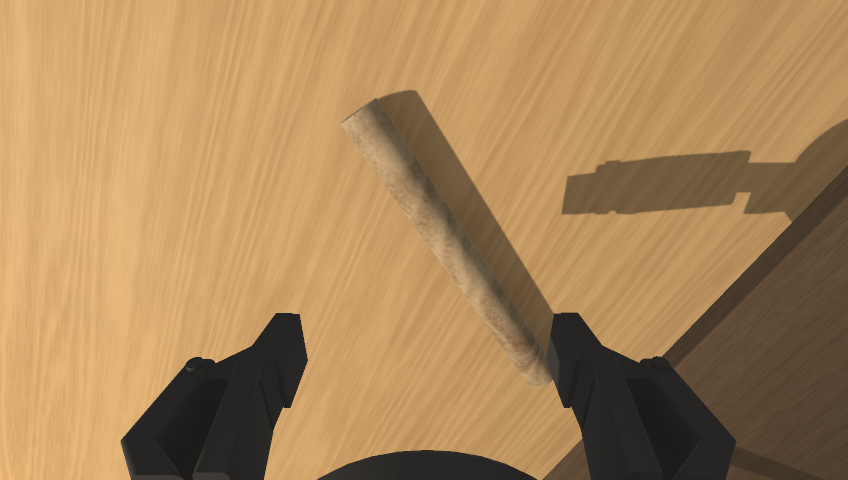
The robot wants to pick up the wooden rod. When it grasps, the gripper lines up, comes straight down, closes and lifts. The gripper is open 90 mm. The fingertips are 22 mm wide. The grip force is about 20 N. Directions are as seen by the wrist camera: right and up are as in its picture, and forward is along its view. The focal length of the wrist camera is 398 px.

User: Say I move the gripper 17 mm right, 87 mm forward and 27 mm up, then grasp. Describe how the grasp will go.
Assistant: It slips out of the fingers as they lift.

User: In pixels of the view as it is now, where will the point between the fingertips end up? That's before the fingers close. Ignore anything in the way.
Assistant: (455, 255)
